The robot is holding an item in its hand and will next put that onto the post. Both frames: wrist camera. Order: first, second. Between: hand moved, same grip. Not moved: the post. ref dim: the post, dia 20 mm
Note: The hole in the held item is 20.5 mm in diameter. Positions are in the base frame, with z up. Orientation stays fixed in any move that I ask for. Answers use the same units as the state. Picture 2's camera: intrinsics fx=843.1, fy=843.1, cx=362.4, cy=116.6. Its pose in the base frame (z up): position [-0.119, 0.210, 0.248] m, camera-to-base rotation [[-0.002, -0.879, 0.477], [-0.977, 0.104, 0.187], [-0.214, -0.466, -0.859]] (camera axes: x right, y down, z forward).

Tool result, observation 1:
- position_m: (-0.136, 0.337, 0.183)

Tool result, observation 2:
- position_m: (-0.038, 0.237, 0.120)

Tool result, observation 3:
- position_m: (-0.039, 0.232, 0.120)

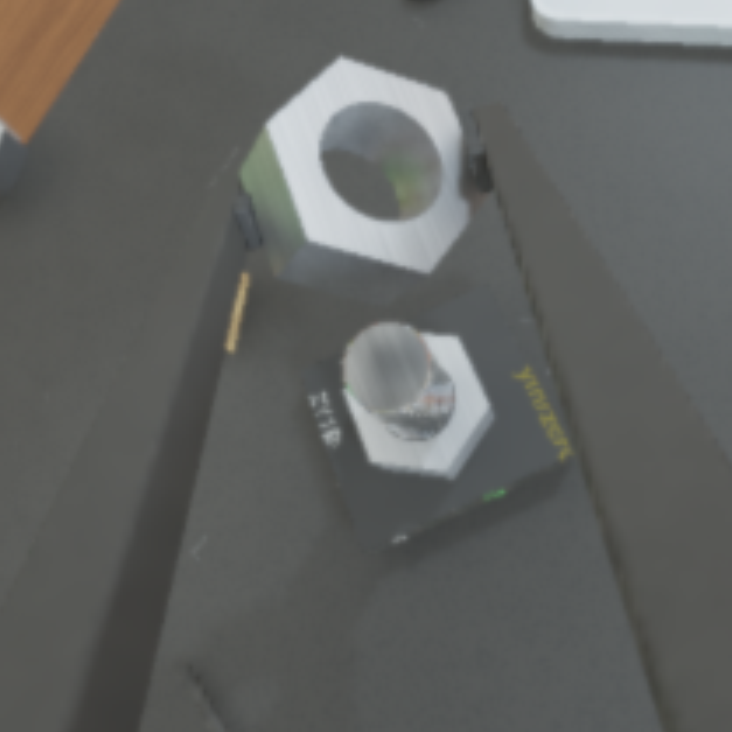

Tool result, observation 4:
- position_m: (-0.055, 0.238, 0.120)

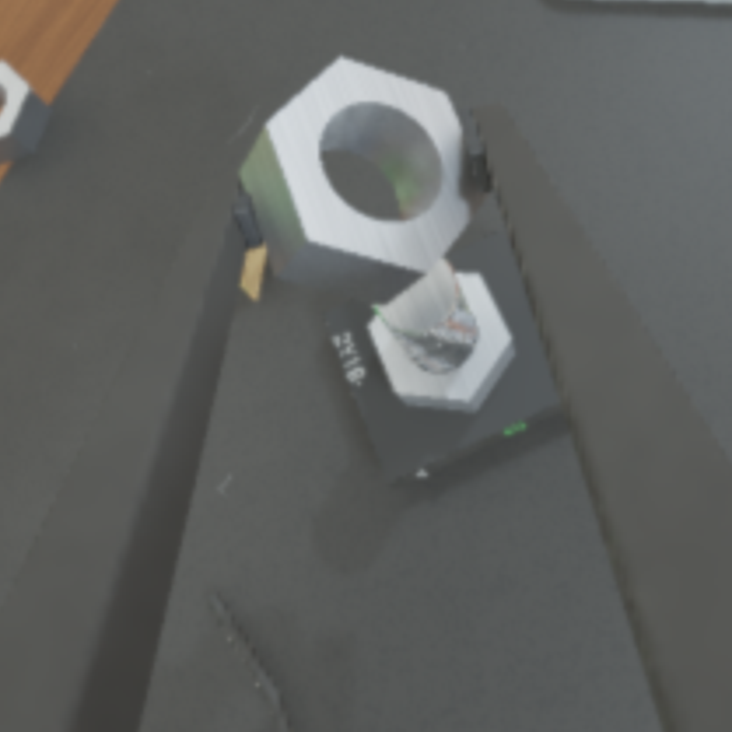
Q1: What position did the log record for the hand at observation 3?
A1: (-0.039, 0.232, 0.120)

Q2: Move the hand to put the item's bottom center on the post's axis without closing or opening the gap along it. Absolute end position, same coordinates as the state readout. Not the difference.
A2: (-0.055, 0.234, 0.120)

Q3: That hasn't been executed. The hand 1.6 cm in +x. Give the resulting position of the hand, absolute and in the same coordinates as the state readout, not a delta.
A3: (-0.039, 0.238, 0.120)
